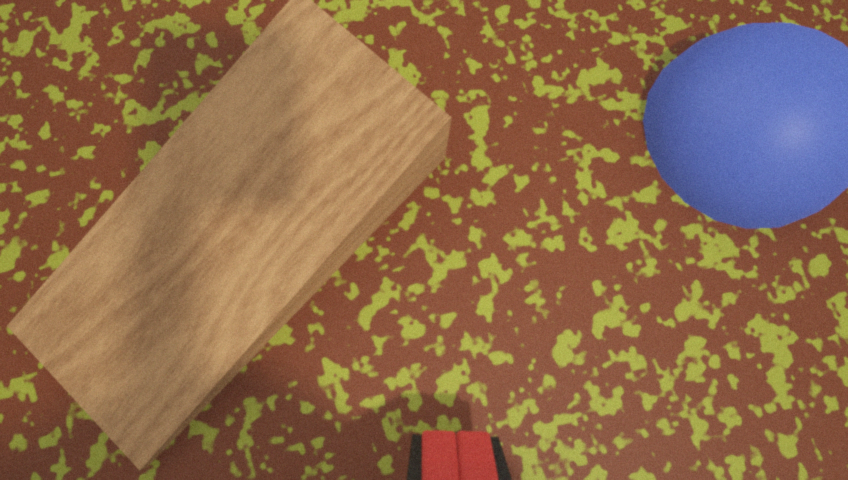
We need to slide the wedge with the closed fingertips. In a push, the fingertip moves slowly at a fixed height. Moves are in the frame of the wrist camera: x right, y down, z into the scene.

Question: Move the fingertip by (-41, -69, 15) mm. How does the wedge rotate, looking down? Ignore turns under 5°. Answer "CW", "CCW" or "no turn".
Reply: CCW
